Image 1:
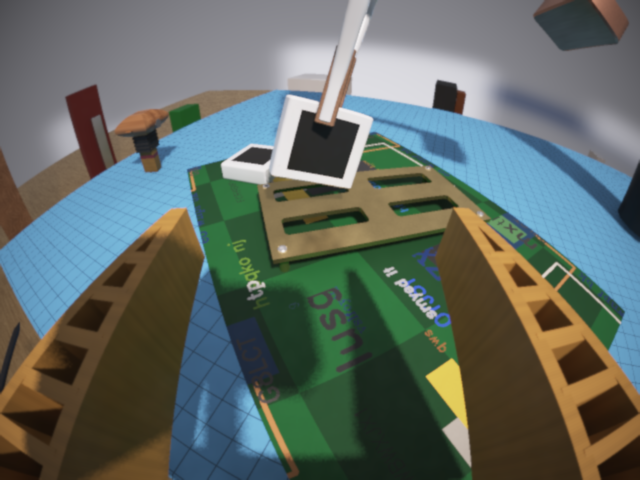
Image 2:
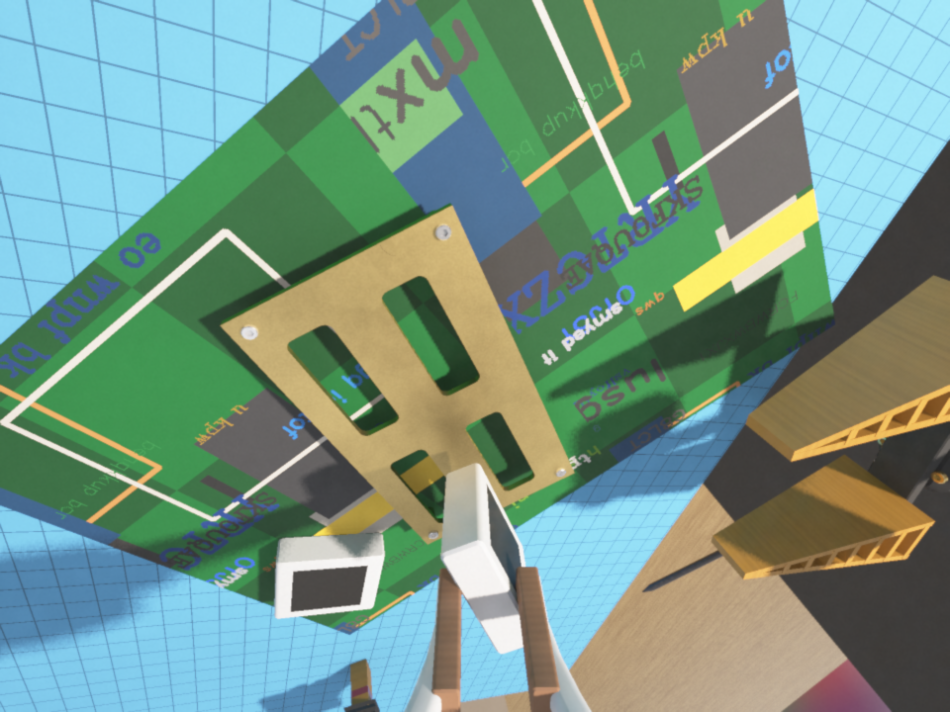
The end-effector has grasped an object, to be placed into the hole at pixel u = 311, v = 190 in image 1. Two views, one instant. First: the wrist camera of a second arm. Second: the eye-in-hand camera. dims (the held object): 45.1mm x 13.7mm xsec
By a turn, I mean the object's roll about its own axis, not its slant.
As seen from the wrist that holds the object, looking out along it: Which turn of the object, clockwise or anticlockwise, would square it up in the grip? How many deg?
clockwise, 23.5 degrees
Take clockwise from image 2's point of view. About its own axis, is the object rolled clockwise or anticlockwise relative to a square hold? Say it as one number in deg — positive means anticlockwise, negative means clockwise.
23.5
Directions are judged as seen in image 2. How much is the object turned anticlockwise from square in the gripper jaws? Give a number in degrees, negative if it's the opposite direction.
23.5
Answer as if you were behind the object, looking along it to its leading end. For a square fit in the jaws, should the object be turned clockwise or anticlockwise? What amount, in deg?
clockwise, 23.5 degrees
